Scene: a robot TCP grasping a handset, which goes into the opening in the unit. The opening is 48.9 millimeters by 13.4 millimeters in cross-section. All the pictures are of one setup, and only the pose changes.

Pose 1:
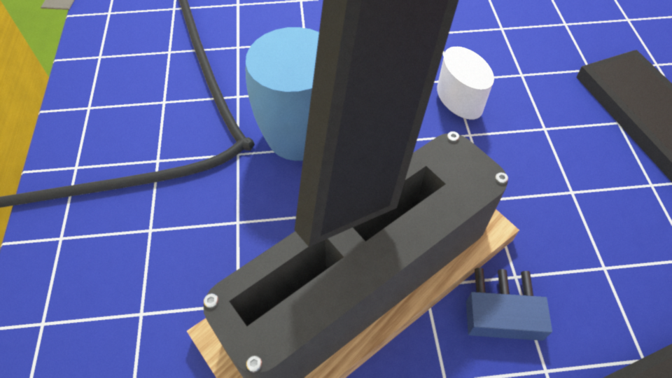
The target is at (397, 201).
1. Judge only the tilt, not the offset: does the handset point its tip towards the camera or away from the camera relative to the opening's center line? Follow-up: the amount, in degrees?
16° towards
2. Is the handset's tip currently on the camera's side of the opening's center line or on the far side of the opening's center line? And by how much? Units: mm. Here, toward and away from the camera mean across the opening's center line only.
22.0 mm to the camera's side
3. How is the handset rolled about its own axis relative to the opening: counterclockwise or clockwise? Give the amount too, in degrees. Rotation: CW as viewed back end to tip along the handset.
3° clockwise
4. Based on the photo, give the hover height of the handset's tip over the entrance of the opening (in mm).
15.4

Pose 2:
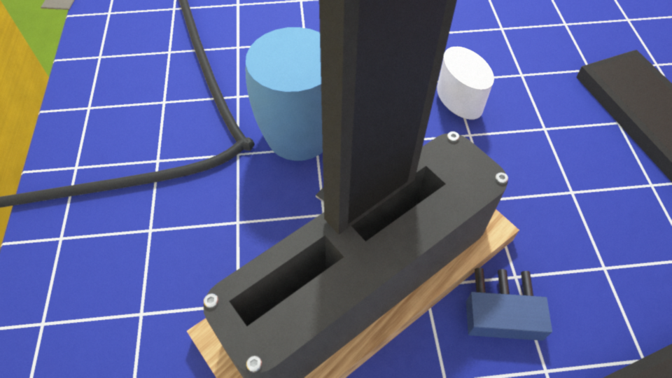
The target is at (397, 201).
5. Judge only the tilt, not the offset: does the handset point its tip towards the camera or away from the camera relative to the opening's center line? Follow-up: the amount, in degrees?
0°
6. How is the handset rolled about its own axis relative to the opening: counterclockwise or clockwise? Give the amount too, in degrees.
1° counterclockwise
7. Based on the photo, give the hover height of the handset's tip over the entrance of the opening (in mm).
0.2

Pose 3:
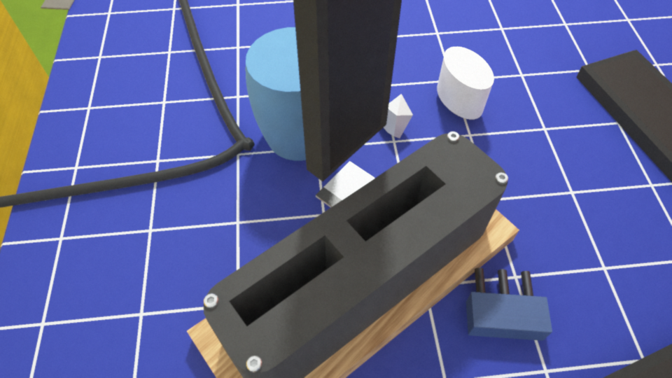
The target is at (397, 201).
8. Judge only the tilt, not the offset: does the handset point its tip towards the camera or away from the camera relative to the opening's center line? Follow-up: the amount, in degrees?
0°
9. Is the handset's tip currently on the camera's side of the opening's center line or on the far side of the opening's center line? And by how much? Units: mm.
23.9 mm to the far side
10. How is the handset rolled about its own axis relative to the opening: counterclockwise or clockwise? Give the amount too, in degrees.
10° counterclockwise
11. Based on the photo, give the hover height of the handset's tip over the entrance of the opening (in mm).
5.2
